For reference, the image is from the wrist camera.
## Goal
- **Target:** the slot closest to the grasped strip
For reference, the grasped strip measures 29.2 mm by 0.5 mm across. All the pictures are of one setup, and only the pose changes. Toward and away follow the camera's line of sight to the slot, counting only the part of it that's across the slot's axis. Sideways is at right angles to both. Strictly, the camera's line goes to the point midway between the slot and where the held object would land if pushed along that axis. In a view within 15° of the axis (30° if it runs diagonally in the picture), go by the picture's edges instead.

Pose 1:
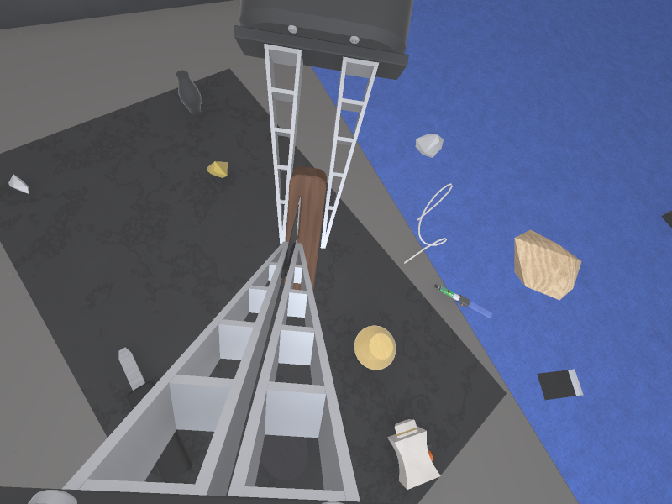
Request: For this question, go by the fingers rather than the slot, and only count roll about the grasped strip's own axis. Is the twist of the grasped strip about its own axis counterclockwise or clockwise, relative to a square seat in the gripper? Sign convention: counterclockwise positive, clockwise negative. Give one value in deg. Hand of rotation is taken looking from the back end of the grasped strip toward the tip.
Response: 0
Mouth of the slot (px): (298, 219)

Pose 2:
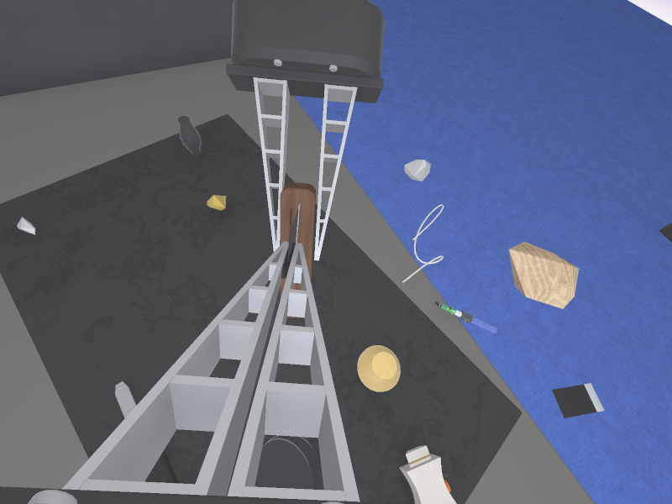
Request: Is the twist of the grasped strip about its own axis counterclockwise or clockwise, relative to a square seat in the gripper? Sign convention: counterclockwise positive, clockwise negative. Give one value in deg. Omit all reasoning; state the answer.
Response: 0
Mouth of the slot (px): (291, 231)

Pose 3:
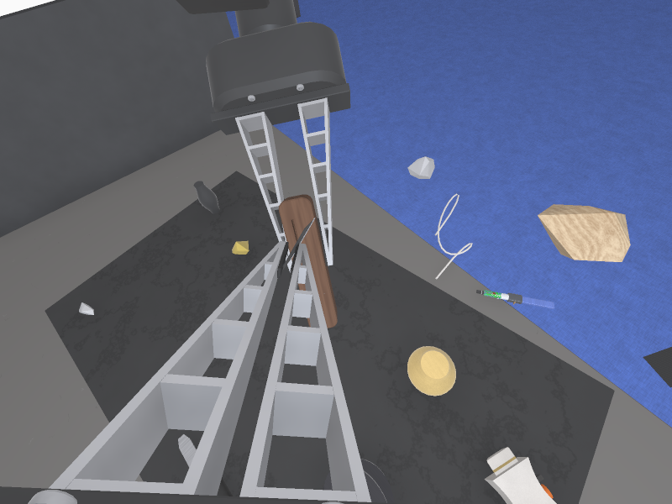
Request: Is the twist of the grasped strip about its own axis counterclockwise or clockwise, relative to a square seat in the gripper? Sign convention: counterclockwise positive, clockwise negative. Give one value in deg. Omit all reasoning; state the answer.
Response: -24
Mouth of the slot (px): (297, 241)

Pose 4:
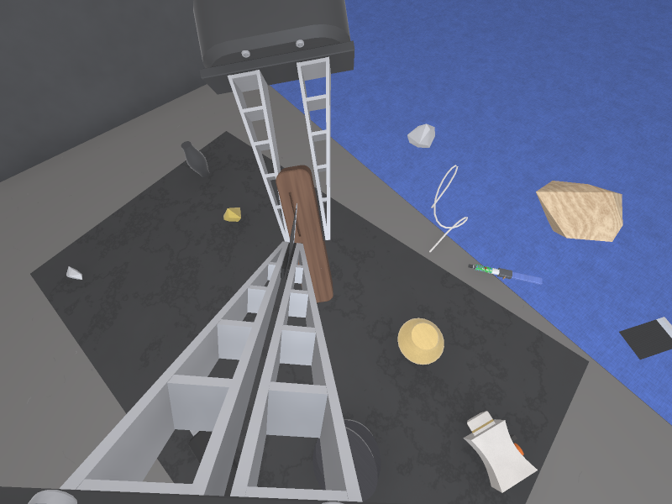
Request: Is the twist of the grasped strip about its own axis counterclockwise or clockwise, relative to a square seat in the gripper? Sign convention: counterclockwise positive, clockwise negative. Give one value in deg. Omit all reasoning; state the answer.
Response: 0
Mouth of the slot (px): (295, 215)
